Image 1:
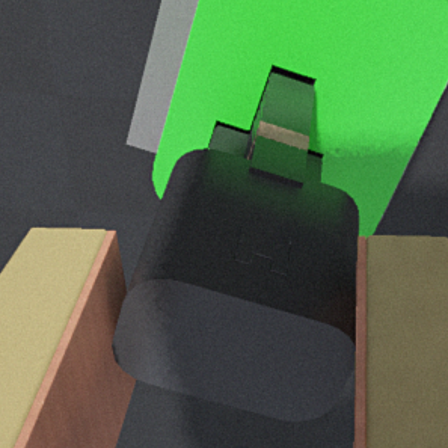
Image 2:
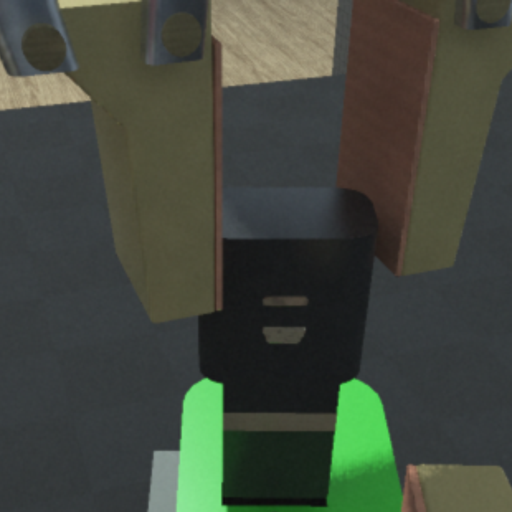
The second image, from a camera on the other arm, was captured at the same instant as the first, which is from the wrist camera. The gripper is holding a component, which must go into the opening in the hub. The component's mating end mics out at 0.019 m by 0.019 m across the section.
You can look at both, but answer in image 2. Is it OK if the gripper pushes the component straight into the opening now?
Yes. It's lined up and straight, so guide it straight in.
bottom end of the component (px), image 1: (276,125)
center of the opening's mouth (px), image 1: (276,120)
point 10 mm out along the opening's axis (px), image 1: (270,151)
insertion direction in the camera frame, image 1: [0.06, -0.55, 0.83]
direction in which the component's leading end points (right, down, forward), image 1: [0.06, -0.55, 0.83]
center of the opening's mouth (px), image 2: (272,469)
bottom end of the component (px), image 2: (272,463)
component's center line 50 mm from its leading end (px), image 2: (285,222)
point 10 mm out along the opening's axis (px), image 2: (274,429)
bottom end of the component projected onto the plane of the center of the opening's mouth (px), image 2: (272,469)
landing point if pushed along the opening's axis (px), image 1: (276,120)
